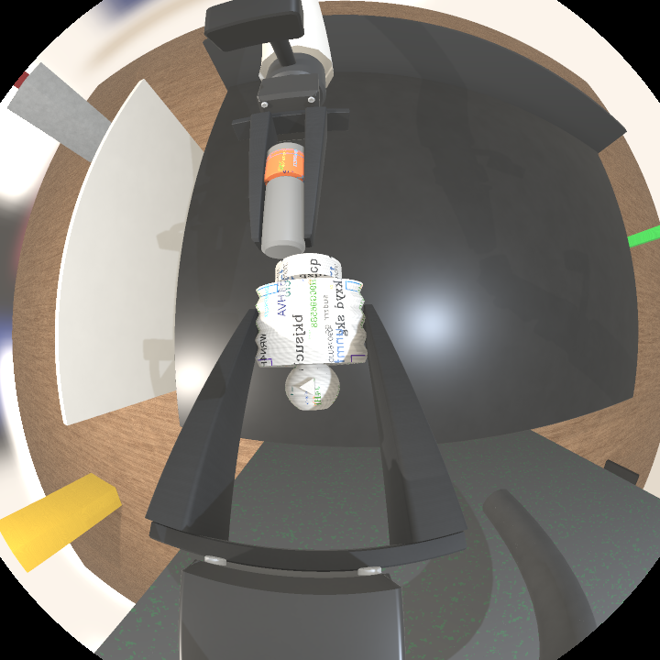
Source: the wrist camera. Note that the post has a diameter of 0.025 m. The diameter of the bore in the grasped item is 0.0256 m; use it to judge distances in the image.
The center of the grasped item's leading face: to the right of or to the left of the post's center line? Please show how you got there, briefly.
Leading end at (308, 268), post at (283, 252)
Gap along the axis ≈ 10.4 mm
Pushed straight on, it lands at (308, 251)
Its miss has a component of 25.1 px to the right
Scale that way ≈ 1.78 px/mm
Offset = 25.1 / 1.78 = 14.1 mm
Answer: right
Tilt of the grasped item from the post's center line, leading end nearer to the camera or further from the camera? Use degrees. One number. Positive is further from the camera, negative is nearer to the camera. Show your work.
If it were straight, the grasped item would be seen about 71° from end-on
It's seen about 64° from end-on
Its back end leans 71 - 64 = 7° nearer to the camera, so its leading end points further from the camera
Answer: 7
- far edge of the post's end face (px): (283, 259)
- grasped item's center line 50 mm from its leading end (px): (311, 360)
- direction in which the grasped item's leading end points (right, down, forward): [-0.05, -0.98, 0.19]
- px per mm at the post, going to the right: 1.8
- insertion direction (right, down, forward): [-0.03, -1.00, 0.08]
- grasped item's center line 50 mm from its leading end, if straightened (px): (310, 361)
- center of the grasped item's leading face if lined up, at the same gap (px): (282, 269)
